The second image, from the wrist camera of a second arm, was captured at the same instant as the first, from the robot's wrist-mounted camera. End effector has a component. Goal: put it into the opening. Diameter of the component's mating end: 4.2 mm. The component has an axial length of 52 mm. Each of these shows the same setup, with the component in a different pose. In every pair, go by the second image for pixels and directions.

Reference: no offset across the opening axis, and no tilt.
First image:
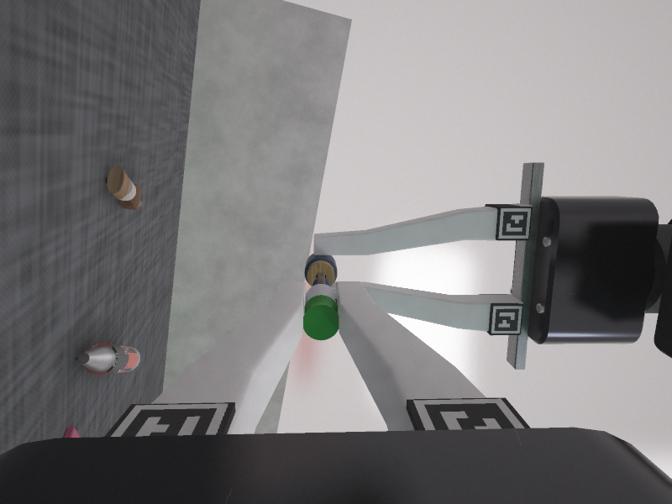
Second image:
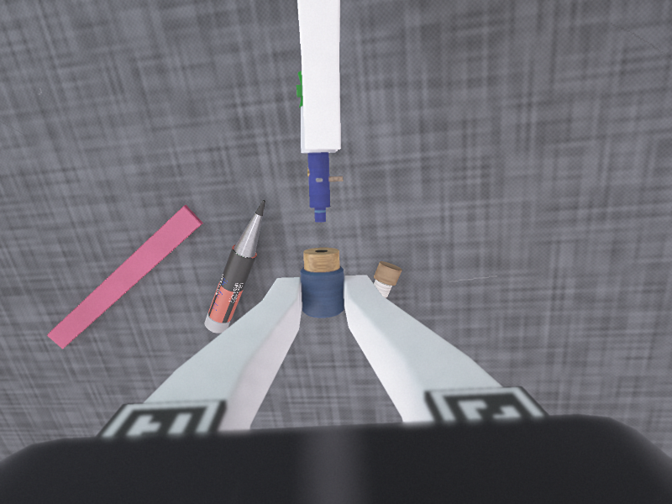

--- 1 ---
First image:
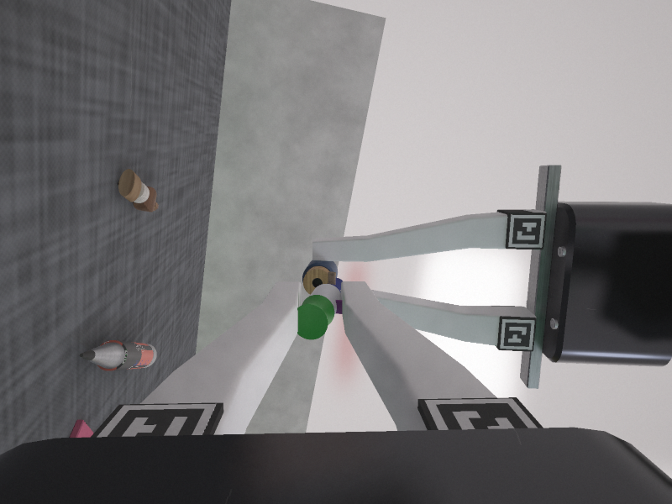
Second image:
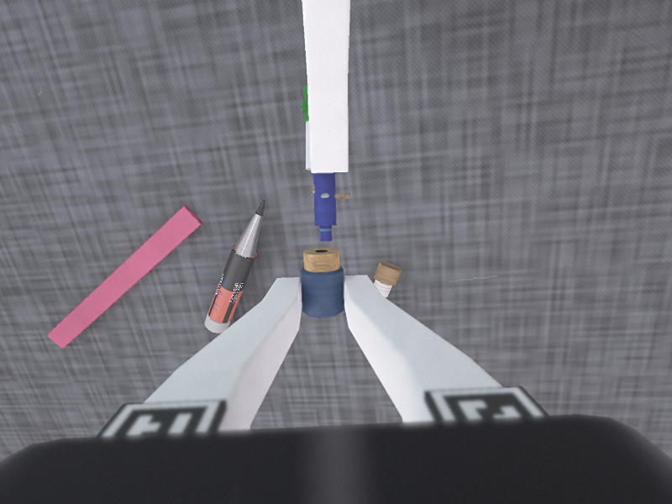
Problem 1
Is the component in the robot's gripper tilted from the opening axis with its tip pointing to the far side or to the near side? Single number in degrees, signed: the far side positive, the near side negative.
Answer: -7
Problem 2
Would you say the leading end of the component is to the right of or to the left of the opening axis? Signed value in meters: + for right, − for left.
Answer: 0.0018
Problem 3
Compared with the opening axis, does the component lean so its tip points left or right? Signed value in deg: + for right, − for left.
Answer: 0
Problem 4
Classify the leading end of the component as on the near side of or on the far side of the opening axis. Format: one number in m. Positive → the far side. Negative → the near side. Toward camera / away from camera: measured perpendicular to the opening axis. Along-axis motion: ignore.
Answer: -0.0106
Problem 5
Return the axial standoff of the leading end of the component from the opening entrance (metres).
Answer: 0.0058

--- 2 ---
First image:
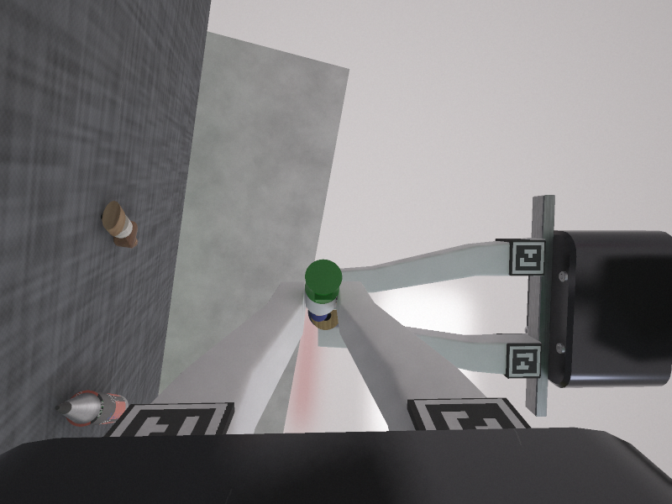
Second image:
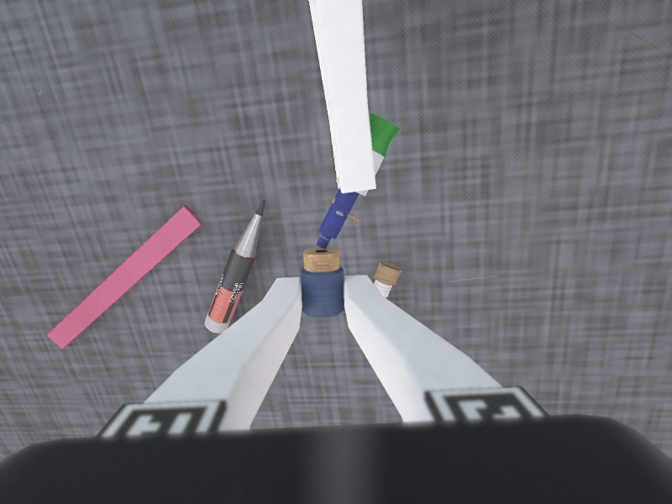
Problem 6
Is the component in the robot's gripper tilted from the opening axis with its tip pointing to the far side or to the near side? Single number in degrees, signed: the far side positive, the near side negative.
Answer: 2
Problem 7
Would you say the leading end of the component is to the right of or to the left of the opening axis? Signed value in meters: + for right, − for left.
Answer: -0.0001
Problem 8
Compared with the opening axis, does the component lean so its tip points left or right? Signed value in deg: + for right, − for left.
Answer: -28
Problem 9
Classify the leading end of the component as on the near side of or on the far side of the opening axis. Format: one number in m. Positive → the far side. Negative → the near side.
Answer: 0.0034
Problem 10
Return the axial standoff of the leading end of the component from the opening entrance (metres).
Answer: 0.0011

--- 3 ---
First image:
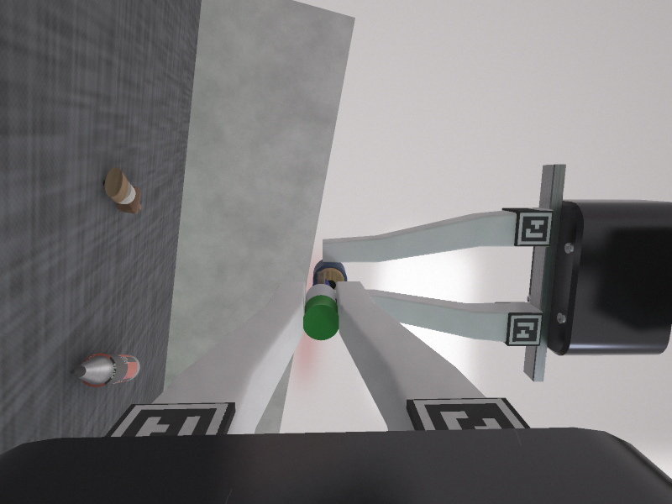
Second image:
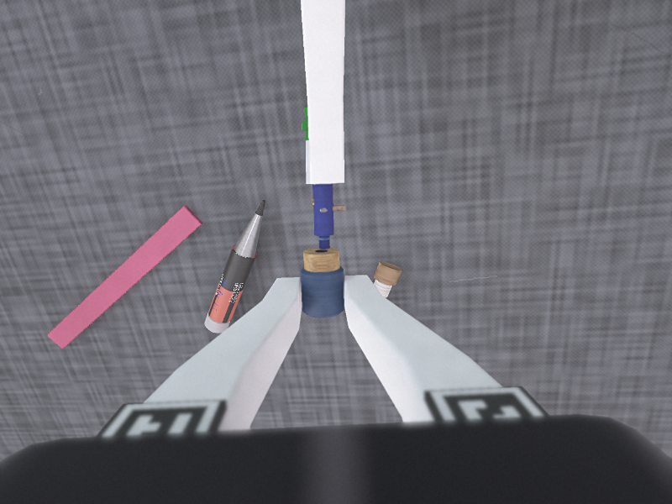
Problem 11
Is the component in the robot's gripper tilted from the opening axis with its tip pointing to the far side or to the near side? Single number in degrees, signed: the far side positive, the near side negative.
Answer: 0
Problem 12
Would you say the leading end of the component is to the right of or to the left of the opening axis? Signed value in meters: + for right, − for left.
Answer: 0.0012
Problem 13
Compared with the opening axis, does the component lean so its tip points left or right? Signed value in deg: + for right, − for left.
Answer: 0
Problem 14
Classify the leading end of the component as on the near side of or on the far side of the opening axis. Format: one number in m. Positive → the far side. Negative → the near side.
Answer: 0.0044
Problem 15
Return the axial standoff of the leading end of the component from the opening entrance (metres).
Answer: 0.0001

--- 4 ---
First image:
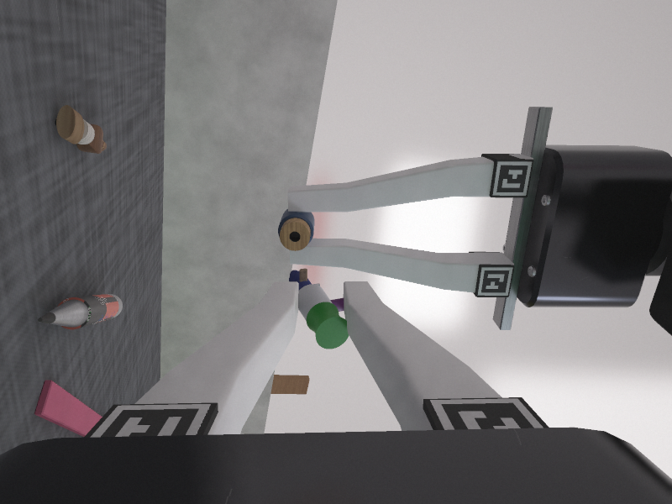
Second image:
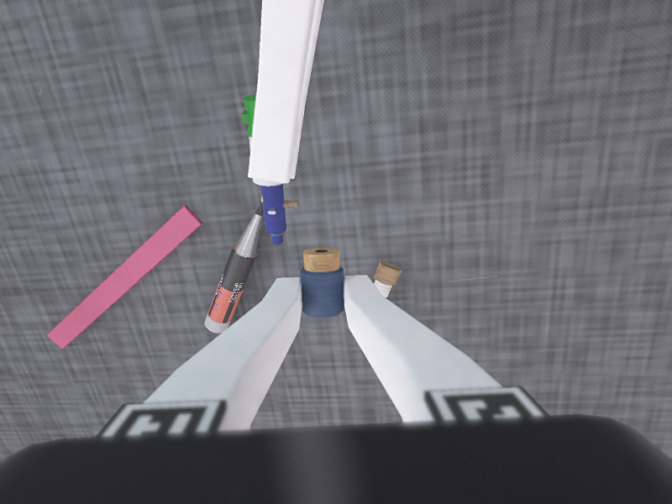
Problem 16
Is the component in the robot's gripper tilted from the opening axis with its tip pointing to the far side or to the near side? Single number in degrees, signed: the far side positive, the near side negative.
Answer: 19
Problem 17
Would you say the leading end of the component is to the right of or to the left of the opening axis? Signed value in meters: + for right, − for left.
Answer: -0.0164
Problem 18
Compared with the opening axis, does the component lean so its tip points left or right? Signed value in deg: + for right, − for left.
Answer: 1
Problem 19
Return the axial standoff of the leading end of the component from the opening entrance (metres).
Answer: 0.0039

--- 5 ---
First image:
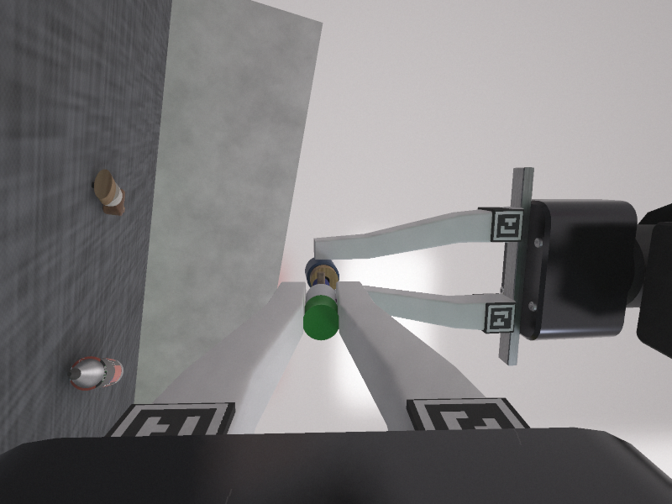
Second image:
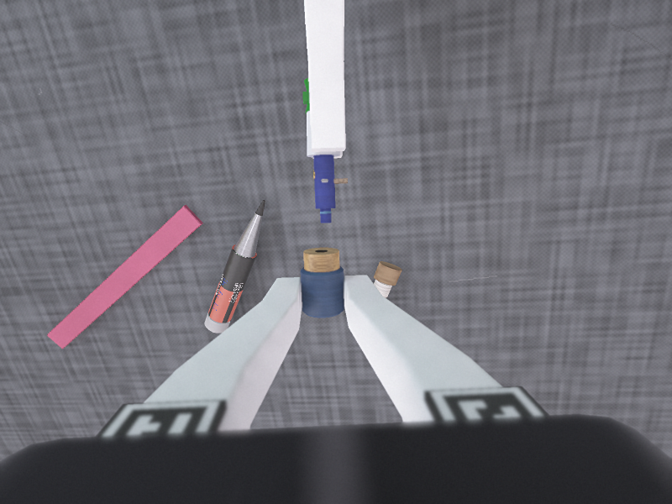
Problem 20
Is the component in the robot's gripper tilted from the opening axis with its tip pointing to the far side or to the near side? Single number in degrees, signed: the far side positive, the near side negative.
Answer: -5
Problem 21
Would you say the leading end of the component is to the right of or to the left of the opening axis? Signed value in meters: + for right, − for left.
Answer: 0.0021
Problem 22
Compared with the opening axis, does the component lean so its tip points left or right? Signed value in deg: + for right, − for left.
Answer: 0
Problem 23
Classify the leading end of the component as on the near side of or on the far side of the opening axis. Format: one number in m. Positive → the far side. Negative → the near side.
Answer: 0.0028
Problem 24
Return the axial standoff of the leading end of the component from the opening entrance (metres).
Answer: 0.0103
